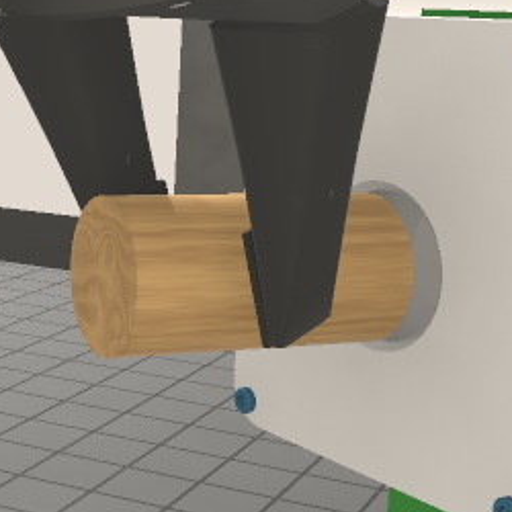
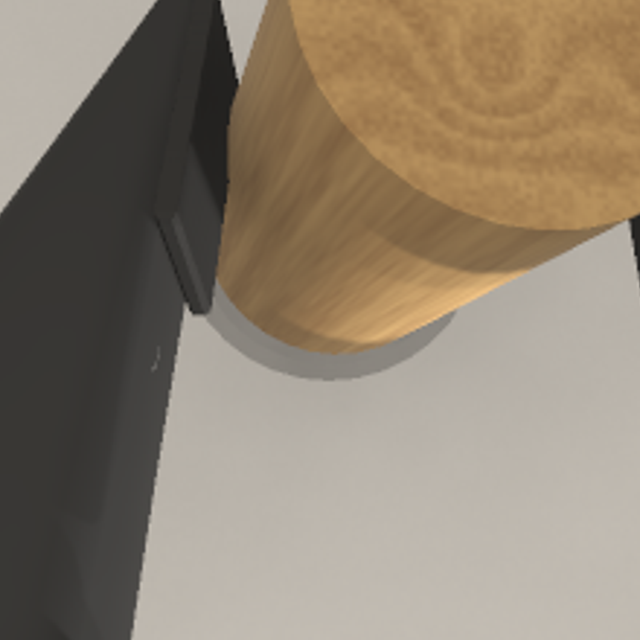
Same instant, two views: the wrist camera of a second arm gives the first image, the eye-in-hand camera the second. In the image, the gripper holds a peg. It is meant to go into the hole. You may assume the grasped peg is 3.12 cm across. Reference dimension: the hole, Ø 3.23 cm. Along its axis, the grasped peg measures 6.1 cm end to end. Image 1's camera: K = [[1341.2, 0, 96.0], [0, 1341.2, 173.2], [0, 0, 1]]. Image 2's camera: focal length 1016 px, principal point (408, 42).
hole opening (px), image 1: (377, 266)
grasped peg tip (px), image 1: (367, 266)
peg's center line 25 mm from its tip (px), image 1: (264, 270)
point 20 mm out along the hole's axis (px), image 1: (305, 273)
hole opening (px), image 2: (332, 221)
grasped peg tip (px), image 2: (336, 216)
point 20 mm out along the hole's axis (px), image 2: (341, 171)
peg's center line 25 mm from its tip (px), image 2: (389, 154)
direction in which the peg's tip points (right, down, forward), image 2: [-0.26, 0.39, 0.88]
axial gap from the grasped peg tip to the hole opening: 2.5 mm
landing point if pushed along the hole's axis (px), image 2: (335, 221)
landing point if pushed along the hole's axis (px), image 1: (375, 265)
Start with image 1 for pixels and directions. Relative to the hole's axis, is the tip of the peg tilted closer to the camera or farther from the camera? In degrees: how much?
8° closer
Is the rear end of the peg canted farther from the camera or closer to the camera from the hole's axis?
farther
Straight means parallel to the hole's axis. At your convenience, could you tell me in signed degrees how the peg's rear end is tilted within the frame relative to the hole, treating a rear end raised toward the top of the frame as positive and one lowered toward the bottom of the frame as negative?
+3°
